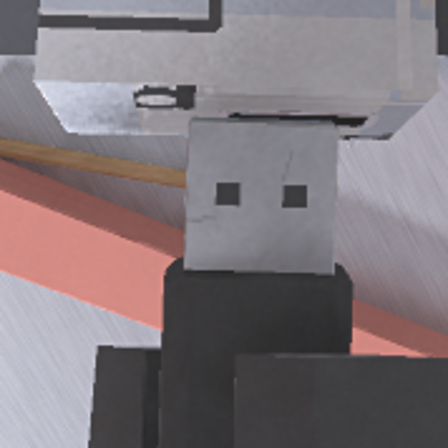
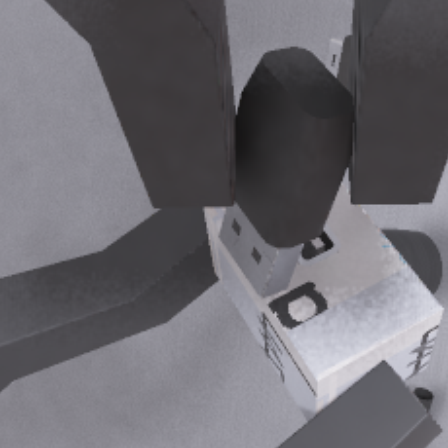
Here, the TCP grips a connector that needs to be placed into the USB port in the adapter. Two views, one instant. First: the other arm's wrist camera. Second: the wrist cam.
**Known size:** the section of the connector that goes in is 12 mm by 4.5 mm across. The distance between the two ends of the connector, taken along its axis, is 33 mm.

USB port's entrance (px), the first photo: (296, 119)
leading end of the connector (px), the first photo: (262, 121)
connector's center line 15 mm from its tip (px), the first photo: (257, 305)
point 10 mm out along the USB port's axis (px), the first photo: (296, 230)
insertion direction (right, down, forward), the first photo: [0.02, -0.96, 0.29]
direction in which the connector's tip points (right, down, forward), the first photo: [0.03, -1.00, 0.02]
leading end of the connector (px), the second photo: (252, 263)
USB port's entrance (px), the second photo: (298, 223)
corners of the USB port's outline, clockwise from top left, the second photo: (262, 201), (291, 187), (335, 246), (305, 261)
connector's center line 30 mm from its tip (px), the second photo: (303, 98)
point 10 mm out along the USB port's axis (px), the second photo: (297, 182)
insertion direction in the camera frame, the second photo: [0.01, 0.62, 0.79]
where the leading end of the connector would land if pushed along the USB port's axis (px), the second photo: (252, 271)
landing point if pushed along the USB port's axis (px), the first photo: (263, 95)
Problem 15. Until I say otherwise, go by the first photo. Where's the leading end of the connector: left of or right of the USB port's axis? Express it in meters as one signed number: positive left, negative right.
+0.0029
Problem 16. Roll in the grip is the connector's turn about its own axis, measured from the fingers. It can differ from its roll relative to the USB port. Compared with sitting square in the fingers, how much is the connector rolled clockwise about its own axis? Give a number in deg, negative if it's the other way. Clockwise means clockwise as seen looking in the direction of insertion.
-33
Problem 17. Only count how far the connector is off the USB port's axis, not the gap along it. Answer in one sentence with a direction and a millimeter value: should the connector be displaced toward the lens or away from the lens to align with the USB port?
It should be displaced 10.0 mm away from the lens.
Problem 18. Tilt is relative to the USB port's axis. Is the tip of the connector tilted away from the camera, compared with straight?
No
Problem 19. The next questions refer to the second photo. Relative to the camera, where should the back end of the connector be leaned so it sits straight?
Toward the camera
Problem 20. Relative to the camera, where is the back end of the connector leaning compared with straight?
Away from the camera
